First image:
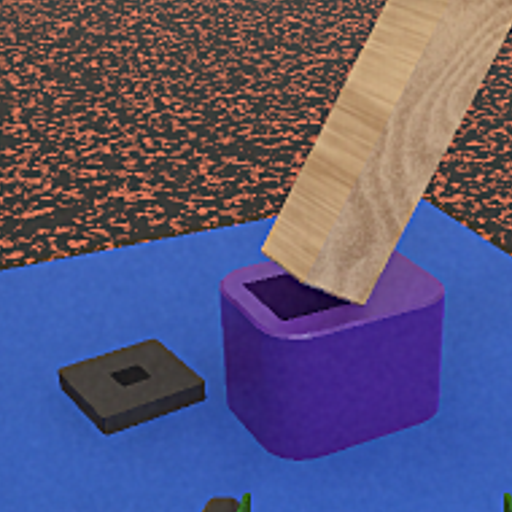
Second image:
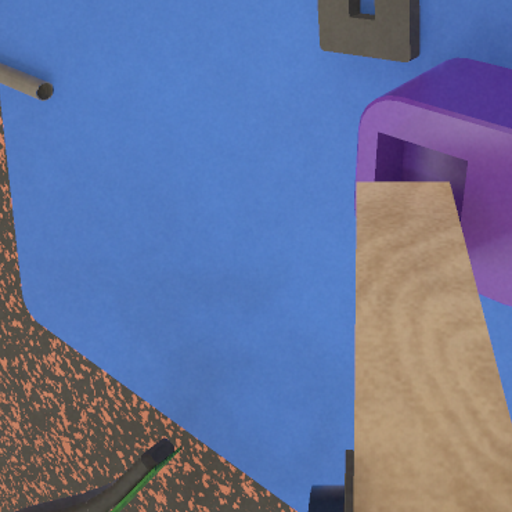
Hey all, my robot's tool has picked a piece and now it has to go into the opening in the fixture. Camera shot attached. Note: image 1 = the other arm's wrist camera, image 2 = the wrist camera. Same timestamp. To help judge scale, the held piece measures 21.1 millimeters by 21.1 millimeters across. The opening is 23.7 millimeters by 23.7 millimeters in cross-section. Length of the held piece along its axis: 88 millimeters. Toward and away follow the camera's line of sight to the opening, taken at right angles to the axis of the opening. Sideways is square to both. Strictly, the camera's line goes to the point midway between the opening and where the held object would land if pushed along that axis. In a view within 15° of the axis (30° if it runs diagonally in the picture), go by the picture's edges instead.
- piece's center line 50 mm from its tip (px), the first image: (403, 102)
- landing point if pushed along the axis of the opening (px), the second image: (414, 210)
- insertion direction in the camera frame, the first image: [-0.01, 0.86, 0.50]
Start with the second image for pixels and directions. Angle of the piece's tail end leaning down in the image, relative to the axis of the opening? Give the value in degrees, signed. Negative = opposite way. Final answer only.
25
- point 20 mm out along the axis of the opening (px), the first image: (300, 220)
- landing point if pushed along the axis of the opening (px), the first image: (311, 300)
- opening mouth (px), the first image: (302, 291)
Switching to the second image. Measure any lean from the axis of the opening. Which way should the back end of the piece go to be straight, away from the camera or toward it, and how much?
Away from the camera, 23 degrees.
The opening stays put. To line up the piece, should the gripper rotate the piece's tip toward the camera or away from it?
Rotate the tip 23° toward the camera.
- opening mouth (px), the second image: (417, 190)
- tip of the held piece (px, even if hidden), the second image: (401, 220)
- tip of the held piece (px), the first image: (311, 280)
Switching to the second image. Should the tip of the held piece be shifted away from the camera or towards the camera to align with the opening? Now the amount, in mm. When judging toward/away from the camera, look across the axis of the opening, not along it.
towards, 5 mm
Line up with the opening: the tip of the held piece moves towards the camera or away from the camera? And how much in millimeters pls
towards, 5 mm
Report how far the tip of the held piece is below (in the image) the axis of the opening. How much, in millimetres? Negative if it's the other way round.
3
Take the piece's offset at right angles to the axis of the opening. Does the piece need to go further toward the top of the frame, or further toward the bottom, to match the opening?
Further toward the top
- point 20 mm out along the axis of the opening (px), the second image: (371, 227)
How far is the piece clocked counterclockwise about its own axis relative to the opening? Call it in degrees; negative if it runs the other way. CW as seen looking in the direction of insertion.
4
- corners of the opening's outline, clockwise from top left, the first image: (241, 284), (320, 265), (364, 299), (282, 321)
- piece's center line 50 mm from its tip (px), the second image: (418, 376)
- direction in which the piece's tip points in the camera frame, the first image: [-0.47, 0.87, 0.15]
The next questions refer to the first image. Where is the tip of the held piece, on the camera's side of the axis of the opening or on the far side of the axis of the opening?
camera's side
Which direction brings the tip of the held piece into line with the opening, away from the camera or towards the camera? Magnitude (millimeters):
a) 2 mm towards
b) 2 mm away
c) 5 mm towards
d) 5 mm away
d
